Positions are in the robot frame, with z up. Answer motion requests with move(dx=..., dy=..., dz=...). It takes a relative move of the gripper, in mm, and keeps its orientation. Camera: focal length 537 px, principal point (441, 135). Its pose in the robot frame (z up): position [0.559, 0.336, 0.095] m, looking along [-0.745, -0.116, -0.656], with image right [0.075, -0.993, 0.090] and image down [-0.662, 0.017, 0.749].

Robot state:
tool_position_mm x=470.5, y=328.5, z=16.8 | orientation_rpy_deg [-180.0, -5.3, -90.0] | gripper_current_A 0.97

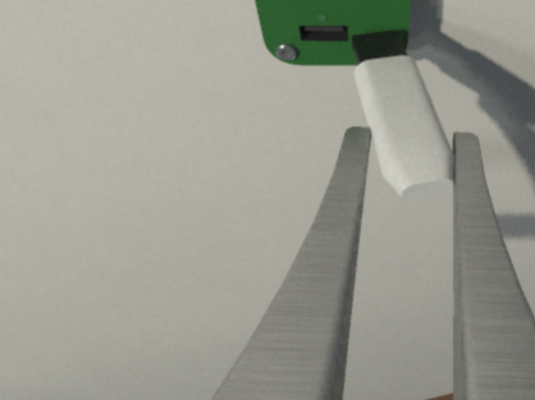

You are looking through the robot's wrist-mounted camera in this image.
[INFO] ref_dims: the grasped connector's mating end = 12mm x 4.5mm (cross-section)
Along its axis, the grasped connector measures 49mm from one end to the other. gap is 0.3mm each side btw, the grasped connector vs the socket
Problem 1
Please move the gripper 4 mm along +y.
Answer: move(dx=0.0, dy=4.0, dz=0.0)
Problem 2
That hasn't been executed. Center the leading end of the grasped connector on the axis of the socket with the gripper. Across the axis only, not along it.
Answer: move(dx=-1.2, dy=13.1, dz=0.0)
